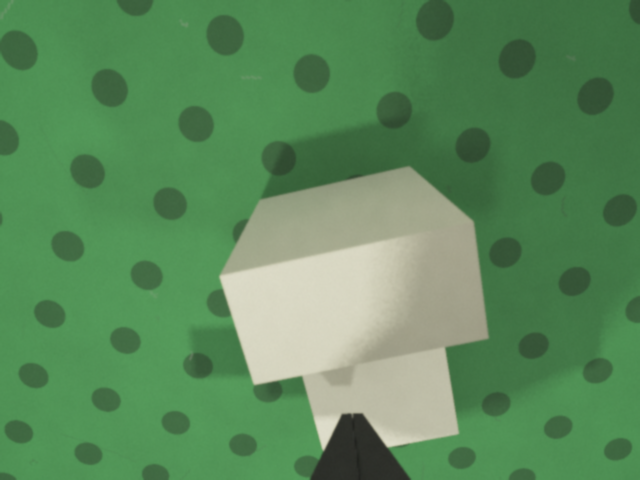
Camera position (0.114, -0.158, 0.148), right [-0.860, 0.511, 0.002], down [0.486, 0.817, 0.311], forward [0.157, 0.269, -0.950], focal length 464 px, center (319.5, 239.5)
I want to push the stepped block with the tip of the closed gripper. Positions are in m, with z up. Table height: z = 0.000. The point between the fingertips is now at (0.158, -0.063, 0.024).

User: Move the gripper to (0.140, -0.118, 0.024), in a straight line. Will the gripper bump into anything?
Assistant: Yes
